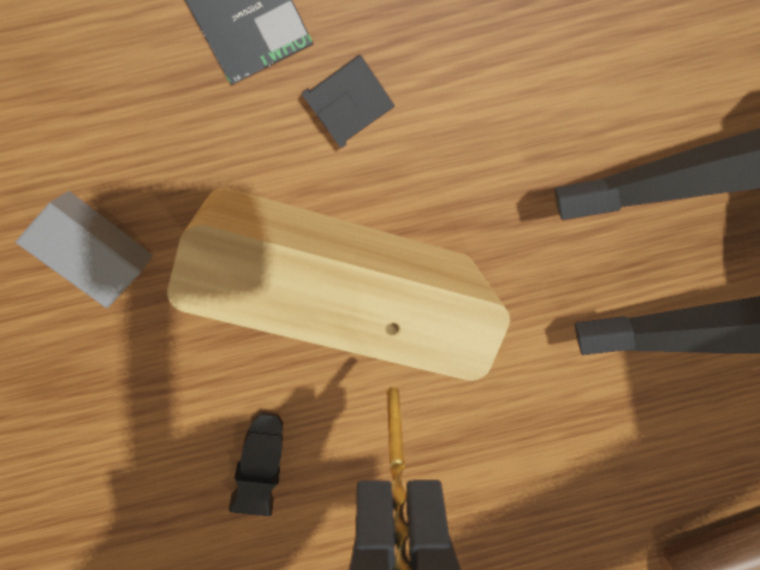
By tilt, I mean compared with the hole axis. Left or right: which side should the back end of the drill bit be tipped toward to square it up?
Right

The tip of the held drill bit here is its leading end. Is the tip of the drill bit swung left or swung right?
It's swung right.

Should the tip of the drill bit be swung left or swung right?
It should be swung left.

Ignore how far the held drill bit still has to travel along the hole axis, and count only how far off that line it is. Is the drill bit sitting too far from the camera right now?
Yes

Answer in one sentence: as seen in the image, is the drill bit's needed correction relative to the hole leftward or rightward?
Its needed correction is rightward.

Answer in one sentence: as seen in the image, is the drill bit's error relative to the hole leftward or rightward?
Its error is leftward.
